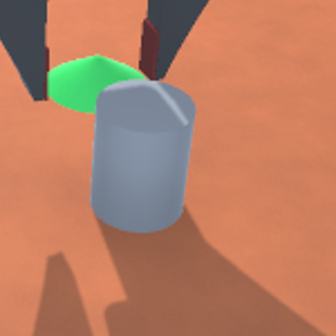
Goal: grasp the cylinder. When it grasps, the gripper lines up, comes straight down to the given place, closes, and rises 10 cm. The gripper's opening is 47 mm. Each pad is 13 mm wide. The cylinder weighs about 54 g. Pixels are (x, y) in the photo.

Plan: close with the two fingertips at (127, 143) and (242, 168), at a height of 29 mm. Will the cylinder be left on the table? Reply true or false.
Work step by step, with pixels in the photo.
Way in: a finger hits the cylinder at (123, 110).
Answer: true
